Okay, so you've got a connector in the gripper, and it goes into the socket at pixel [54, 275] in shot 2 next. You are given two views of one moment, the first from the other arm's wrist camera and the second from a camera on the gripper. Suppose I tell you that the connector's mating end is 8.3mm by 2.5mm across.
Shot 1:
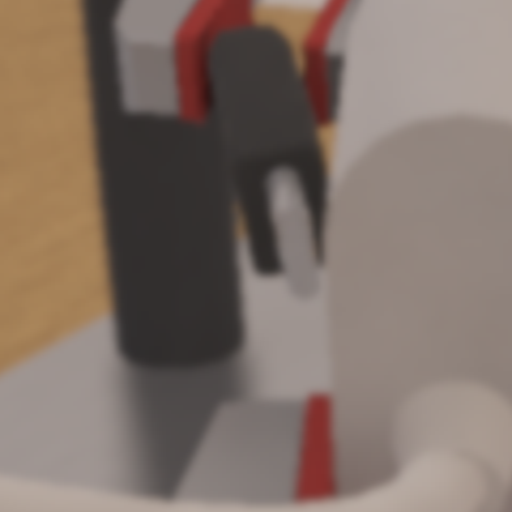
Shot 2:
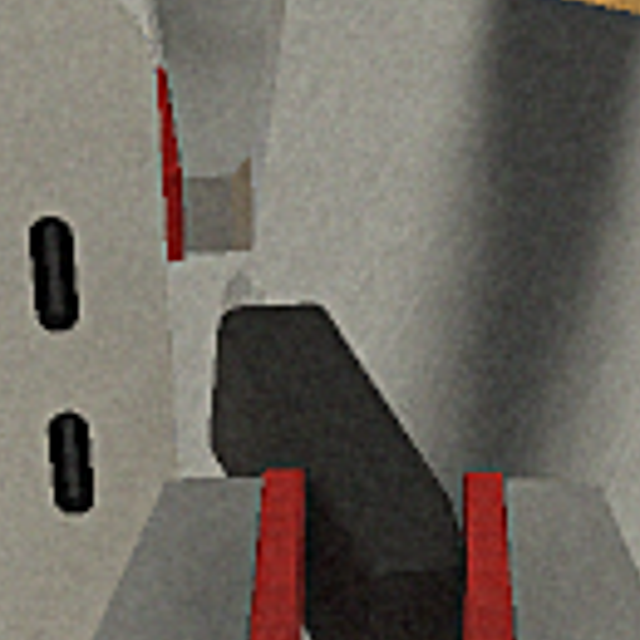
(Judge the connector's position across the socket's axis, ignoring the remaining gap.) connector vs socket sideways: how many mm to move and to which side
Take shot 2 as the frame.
11.9 mm, left
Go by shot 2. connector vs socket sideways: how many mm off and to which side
11.9 mm, right
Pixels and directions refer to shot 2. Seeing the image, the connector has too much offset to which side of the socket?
The right
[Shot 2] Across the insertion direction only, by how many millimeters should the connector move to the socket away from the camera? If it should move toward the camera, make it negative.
-3.9 mm
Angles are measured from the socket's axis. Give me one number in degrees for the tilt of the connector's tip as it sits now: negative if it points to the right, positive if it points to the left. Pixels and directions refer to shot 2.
+10°
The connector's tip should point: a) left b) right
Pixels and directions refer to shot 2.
b
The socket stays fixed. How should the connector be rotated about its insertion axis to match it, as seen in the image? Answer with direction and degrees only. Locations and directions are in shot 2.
counterclockwise 7 degrees
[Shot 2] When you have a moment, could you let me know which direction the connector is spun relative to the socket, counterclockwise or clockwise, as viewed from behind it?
Clockwise
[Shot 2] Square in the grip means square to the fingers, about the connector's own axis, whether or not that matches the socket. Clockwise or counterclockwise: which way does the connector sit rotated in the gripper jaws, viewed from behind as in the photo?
Clockwise
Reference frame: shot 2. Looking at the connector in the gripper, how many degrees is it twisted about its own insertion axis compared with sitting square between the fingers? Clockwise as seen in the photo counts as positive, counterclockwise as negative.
7°
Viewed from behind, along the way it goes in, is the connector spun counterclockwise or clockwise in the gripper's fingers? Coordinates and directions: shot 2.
clockwise
